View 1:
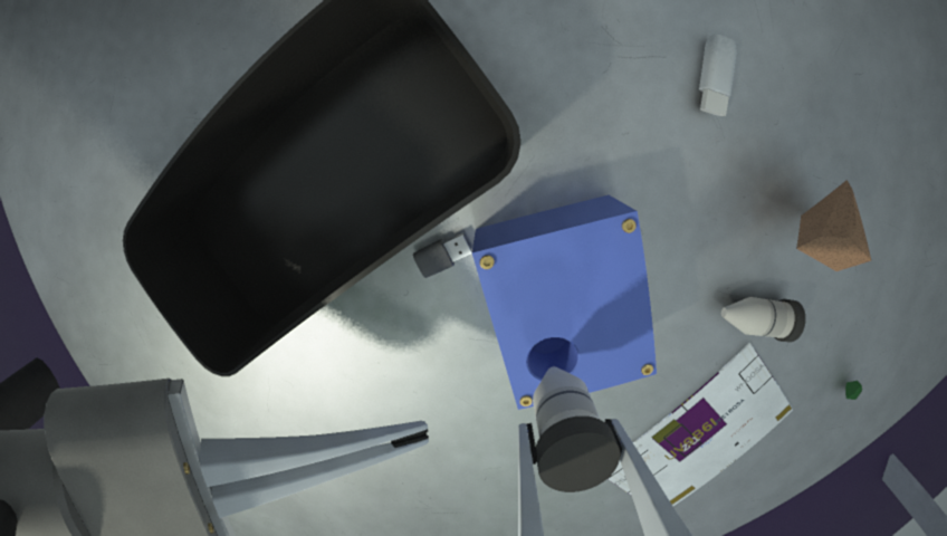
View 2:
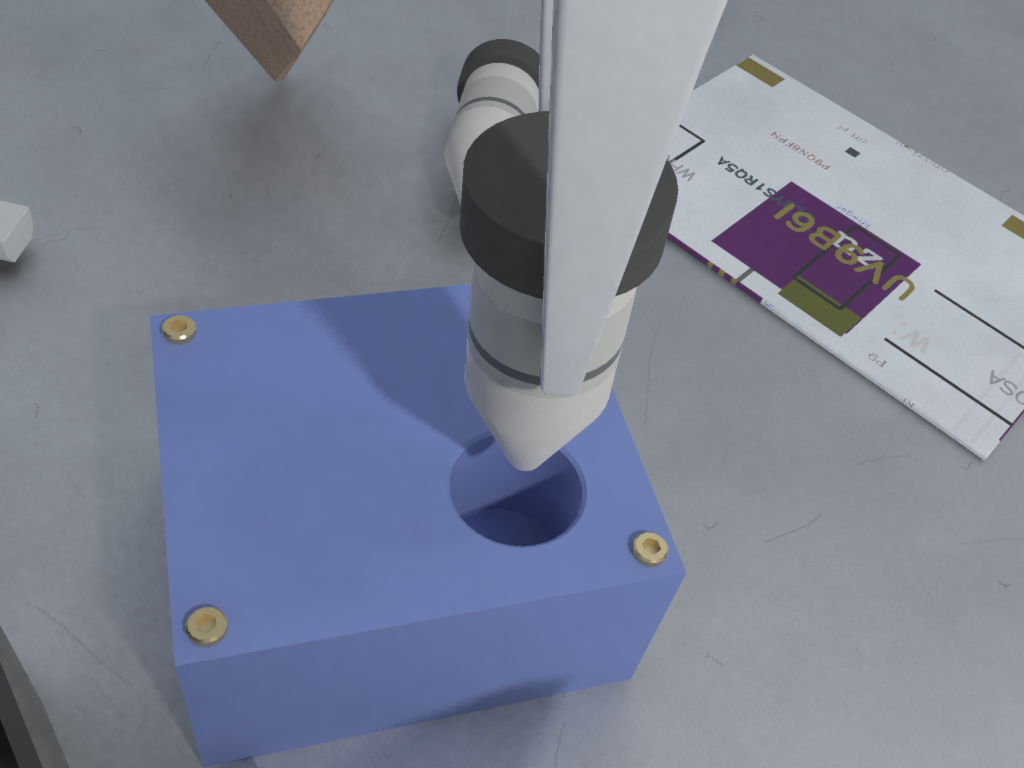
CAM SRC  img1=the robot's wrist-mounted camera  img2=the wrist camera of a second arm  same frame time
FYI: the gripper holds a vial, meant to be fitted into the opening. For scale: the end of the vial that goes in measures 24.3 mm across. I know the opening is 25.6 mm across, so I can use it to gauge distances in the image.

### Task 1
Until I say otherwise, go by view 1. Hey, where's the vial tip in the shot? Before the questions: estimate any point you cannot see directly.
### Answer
(553, 372)

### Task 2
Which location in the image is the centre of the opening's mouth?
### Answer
(553, 360)

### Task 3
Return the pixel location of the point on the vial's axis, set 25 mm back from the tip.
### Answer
(562, 402)

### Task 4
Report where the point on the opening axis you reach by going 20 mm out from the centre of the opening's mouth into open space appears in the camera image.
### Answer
(558, 382)

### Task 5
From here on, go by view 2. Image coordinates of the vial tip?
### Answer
(524, 457)

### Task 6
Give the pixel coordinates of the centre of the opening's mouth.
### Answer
(516, 485)

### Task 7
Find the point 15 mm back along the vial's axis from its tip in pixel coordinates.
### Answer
(533, 405)

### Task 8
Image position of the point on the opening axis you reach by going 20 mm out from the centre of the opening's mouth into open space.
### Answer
(531, 422)

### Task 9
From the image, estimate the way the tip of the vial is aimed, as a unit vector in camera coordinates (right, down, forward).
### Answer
[-0.09, 0.65, 0.76]

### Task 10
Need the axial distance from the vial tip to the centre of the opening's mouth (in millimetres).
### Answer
11

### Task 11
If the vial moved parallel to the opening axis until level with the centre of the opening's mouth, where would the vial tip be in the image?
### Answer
(516, 491)

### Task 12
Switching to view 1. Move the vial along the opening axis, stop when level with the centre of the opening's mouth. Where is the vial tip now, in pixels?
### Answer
(550, 360)

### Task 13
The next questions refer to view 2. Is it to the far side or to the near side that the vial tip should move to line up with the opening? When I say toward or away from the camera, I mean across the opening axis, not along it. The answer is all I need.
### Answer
far side

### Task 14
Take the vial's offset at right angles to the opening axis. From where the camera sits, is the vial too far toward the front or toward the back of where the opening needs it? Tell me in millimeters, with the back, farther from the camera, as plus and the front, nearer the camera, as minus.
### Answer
-1 mm

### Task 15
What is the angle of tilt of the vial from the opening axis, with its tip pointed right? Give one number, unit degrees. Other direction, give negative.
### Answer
3

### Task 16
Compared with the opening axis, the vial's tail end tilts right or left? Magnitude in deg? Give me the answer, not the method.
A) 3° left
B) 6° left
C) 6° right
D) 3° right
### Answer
A

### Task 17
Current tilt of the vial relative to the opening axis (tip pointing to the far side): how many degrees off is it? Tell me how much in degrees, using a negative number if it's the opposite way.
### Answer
-1

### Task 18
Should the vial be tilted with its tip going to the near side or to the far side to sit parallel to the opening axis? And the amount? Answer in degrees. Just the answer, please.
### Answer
1° to the far side
